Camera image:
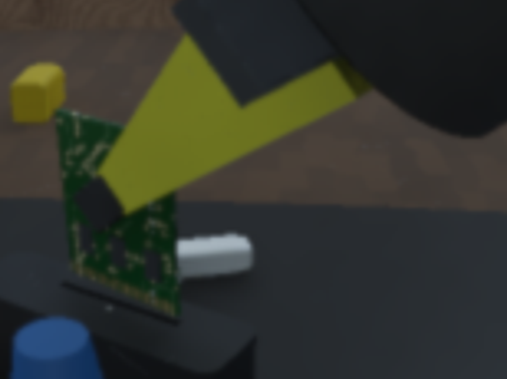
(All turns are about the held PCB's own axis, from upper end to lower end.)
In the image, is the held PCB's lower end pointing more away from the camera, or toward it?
Away
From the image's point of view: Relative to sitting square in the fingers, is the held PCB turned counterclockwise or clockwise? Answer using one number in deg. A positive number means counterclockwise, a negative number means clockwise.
-6
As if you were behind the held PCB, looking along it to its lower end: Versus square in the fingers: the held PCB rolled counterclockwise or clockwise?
Clockwise
